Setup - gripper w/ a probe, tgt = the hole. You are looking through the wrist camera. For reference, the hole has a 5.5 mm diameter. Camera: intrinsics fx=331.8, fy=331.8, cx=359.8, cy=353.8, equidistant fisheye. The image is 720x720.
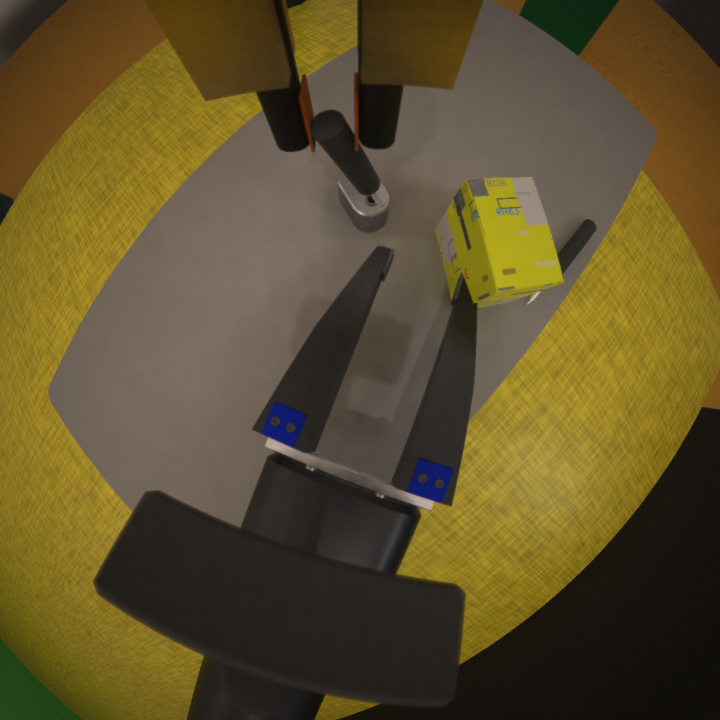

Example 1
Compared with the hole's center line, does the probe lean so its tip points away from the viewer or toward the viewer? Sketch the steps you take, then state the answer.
Tip at (382, 207)
50 mm back along its center line: (362, 175)
If it were straight, that would be at (389, 161)
The difference has a component of 14.4 px toward the viewer
At about 1.8 px/mm, that's 14.4 / 1.8 = 8.0 mm
Its top leans asin(8.0 / 50) = 9° that way, so its tip points away from the viewer
Answer: away
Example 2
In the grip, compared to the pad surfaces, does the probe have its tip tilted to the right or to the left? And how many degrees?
14° right
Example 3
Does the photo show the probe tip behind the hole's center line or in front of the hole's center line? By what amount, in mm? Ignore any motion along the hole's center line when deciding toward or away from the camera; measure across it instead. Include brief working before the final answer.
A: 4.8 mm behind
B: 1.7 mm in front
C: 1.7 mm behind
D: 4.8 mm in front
Tip at (382, 207), hole at (372, 199)
Gap along the axis ≈ 0.2 mm
Pushed straight in, it lands at (382, 207)
Its miss has a component of 7.0 px toward the viewer
Scale that way ≈ 1.47 px/mm
Offset = 7.0 / 1.47 = 4.8 mm
Answer: D
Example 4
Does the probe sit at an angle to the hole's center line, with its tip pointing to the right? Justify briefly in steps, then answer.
Tip at (382, 207)
50 mm back along its center line: (362, 175)
If it were straight, that would be at (389, 161)
The difference has a component of 25.9 px to the left
At about 2.25 px/mm, that's 25.9 / 2.25 = 11.5 mm
Its top leans asin(11.5 / 50) = 13° that way, so its tip points to the right
Answer: yes
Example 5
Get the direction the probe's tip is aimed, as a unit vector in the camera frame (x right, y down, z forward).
[0.25, -0.13, 0.96]
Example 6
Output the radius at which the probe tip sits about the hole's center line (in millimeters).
8.3
